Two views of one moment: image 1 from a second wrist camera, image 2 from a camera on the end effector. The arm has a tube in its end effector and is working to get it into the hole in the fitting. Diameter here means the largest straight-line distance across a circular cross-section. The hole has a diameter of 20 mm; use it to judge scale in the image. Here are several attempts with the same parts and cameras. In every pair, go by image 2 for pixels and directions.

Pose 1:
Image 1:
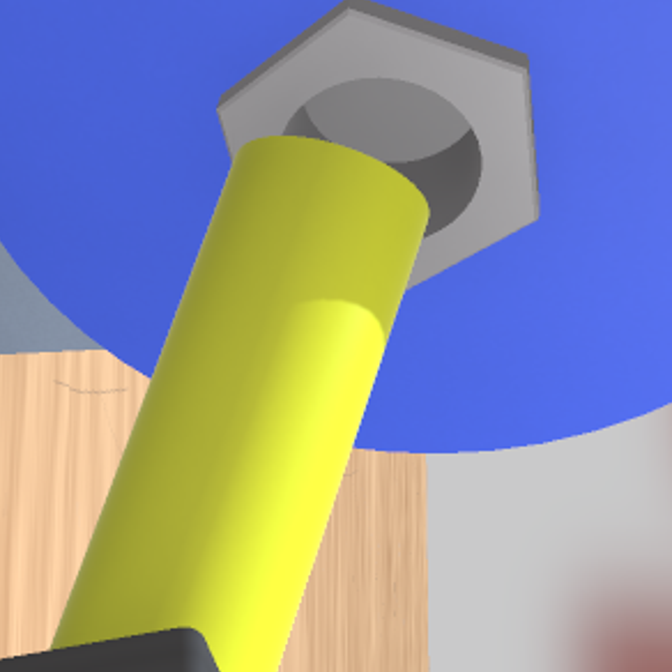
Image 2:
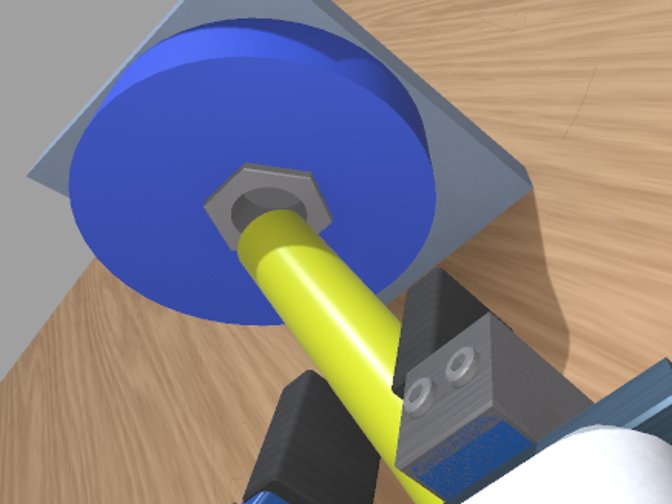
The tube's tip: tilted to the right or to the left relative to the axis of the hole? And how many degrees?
27° left
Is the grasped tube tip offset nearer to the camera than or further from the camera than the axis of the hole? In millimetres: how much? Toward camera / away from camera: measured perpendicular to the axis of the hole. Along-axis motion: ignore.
3.6 mm further
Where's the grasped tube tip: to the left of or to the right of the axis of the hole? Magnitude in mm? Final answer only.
1.9 mm right
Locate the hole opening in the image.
[269, 215]
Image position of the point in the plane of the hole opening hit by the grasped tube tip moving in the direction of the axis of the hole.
[275, 226]

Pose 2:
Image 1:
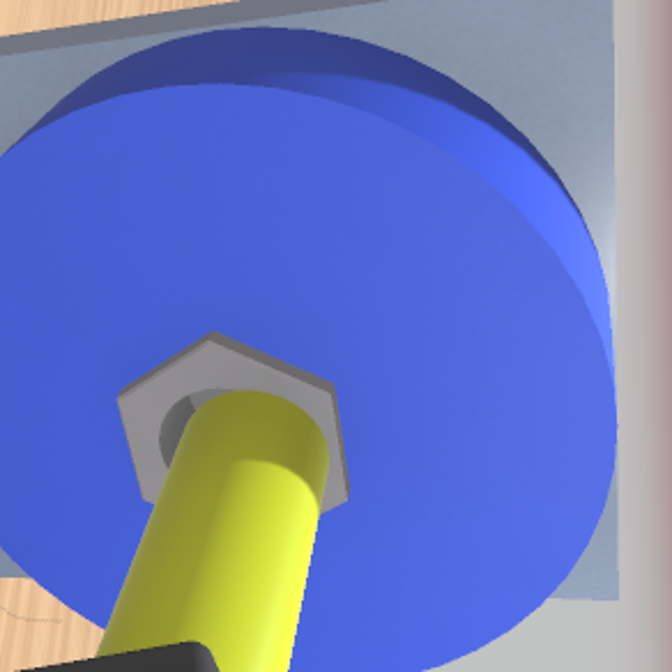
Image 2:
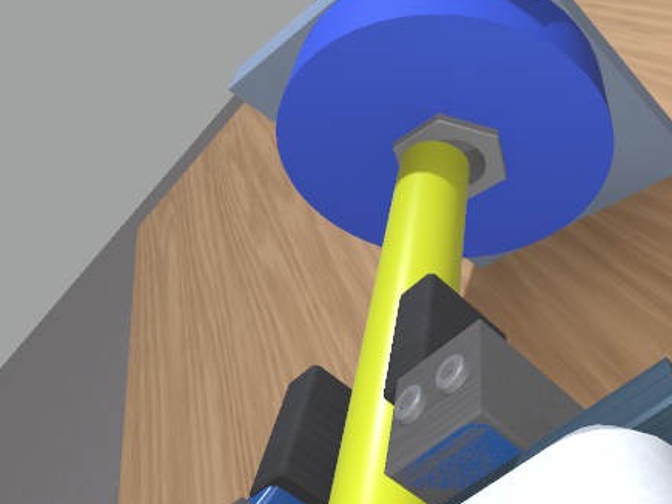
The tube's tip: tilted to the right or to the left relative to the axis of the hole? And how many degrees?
2° right
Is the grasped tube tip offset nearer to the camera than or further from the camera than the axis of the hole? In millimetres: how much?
1.8 mm nearer
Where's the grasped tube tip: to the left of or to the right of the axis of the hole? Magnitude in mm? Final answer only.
4.4 mm left
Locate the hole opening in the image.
[450, 164]
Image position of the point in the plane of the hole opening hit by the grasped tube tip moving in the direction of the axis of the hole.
[435, 159]

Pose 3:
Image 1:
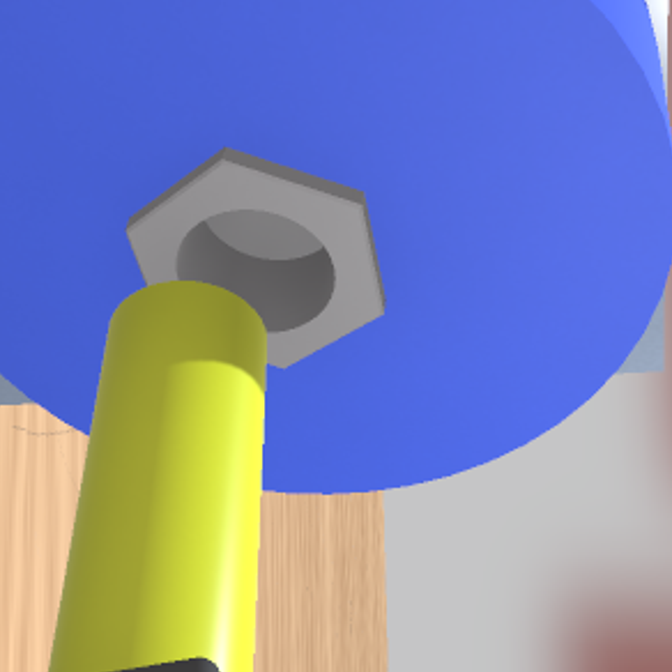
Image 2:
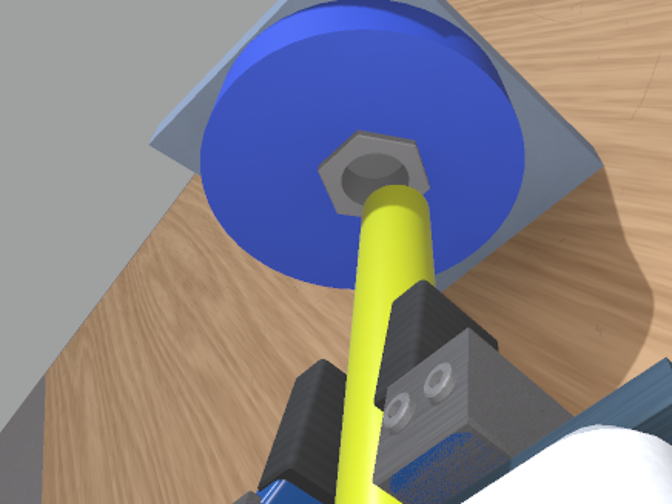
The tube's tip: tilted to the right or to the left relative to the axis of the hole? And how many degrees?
3° right
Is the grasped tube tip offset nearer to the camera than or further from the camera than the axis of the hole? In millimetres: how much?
4.4 mm further
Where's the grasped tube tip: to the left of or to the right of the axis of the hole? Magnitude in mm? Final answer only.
5.5 mm right
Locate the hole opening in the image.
[375, 180]
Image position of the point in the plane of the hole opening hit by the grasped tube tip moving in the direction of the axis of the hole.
[394, 191]
